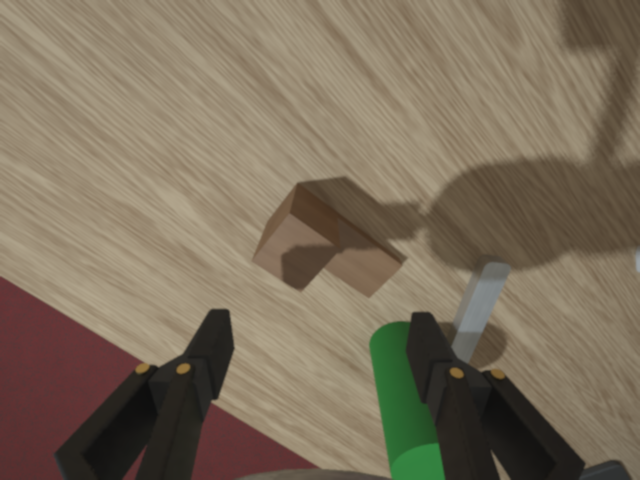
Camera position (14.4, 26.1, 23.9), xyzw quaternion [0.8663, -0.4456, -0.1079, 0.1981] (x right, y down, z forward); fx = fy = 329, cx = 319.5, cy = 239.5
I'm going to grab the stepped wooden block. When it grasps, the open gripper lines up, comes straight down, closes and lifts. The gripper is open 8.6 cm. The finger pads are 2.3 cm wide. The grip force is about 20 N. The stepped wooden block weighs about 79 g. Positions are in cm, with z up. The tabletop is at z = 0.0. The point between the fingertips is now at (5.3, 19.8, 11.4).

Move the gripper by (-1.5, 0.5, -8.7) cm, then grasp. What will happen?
It slips out as the fingers close.
